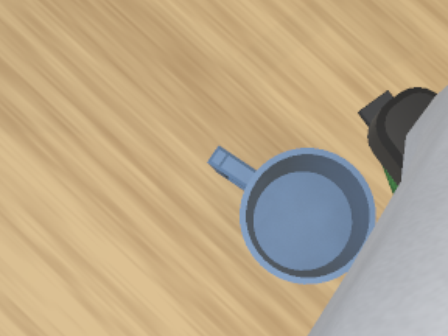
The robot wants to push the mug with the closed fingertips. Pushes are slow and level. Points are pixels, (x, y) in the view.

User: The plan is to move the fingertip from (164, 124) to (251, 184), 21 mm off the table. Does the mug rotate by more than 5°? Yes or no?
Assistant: No
